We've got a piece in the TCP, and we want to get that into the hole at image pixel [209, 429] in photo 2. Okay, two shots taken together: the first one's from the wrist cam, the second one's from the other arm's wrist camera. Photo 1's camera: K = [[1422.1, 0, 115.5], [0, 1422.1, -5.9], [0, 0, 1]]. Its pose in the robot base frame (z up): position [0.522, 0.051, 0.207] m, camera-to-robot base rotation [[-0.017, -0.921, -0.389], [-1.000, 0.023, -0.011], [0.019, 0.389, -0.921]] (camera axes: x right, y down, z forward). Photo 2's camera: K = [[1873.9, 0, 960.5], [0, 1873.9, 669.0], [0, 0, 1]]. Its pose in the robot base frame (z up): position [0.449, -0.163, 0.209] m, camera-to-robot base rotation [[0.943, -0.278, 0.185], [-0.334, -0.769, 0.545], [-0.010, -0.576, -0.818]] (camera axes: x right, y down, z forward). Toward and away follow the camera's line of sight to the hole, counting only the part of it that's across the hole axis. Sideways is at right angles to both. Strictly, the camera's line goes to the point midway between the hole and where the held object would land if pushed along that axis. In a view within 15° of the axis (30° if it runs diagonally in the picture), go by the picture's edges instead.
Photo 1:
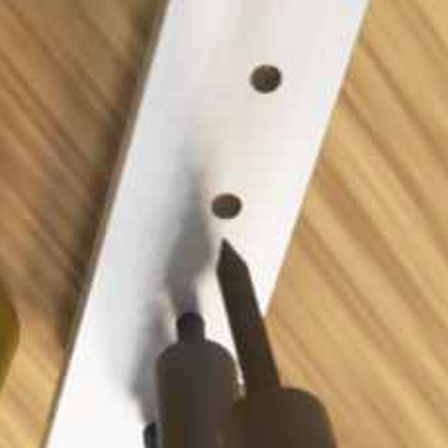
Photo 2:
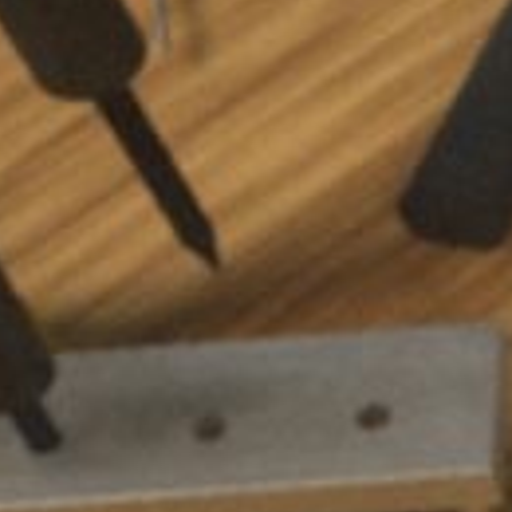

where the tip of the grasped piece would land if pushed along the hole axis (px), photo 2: [275, 398]
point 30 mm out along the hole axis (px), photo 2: [126, 261]
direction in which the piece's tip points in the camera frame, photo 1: [-0.09, -0.46, 0.88]

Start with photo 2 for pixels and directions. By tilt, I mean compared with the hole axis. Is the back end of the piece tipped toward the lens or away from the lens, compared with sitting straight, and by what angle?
Toward the lens, 3.4°

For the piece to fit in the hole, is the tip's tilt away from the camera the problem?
Yes
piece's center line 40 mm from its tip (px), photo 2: [67, 20]
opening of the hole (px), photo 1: [226, 206]
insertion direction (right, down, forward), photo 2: [0.01, 0.58, 0.82]
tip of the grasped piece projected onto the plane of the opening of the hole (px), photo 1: [210, 153]
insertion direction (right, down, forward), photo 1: [-0.02, -0.39, 0.92]
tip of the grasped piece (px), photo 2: [219, 271]
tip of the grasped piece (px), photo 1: [224, 239]

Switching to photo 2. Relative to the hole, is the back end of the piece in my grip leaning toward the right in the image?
No
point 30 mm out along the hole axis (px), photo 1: [247, 327]

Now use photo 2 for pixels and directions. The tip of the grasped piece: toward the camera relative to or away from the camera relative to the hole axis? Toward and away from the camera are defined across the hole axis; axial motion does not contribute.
away
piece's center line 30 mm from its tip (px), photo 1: [266, 400]
